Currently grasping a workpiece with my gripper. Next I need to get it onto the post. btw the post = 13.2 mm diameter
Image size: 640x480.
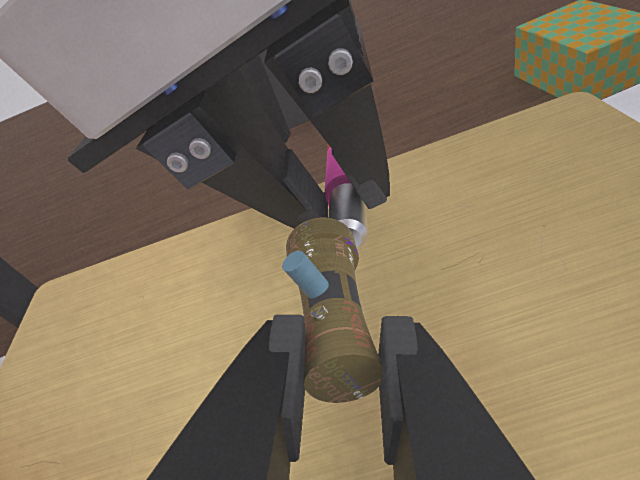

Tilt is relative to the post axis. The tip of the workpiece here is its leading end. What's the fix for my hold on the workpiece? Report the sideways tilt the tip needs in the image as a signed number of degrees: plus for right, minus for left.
9.2°
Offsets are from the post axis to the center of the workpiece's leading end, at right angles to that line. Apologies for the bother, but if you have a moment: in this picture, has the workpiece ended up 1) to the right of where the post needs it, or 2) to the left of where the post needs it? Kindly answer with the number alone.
2
